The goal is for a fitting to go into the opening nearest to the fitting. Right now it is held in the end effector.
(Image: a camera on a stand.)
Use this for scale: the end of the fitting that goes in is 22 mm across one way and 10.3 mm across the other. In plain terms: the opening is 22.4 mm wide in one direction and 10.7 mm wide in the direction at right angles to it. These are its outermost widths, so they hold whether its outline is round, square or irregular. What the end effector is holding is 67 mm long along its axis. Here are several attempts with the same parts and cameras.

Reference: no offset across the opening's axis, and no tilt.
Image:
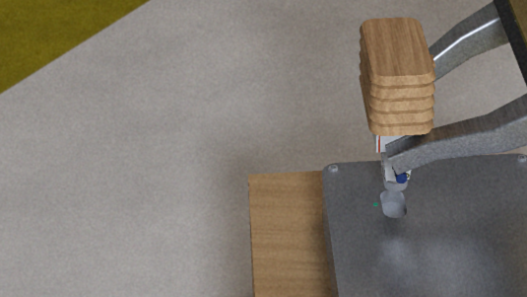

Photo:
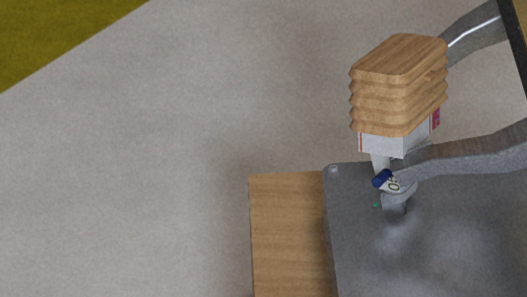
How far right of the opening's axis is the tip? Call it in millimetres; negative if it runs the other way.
+2.9
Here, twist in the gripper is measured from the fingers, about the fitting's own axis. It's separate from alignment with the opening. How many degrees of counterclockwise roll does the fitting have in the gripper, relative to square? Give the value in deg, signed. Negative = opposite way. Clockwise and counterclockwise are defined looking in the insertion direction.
-31
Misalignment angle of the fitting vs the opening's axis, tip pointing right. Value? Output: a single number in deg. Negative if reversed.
+1
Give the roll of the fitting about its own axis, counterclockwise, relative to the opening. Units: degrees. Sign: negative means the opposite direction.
-31
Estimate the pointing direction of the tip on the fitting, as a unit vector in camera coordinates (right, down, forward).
[0.00, 0.94, 0.35]
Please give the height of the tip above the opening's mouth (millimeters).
4.8 mm

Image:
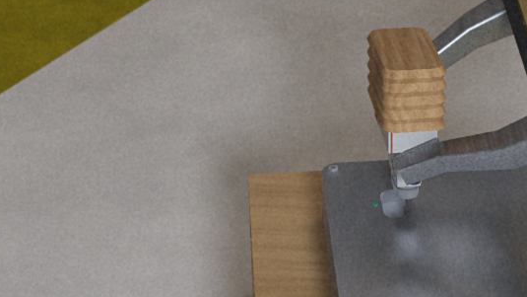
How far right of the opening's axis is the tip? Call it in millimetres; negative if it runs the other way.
+4.8
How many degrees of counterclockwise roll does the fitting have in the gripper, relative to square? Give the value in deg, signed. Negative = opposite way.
+2
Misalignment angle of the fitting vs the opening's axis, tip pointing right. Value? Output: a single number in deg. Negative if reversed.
+1
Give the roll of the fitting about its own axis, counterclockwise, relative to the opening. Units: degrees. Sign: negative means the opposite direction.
+2
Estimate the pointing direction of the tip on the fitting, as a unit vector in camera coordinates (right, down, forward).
[-0.01, 0.93, 0.36]
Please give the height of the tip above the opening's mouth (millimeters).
7.9 mm

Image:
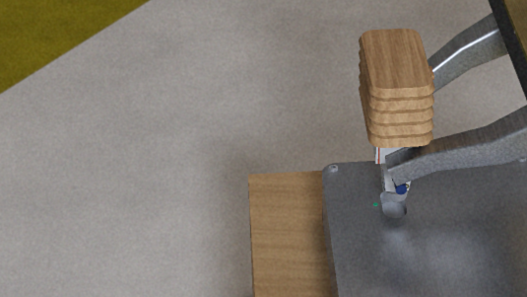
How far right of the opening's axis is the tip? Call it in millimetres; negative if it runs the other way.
0.0
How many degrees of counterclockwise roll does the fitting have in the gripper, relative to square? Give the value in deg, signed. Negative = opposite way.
0
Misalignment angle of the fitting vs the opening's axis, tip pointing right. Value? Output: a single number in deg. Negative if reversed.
0
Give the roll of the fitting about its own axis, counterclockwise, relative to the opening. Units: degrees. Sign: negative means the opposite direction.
0
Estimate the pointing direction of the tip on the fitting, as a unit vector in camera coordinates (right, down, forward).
[-0.02, 0.87, 0.49]
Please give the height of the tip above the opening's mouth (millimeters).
8.0 mm
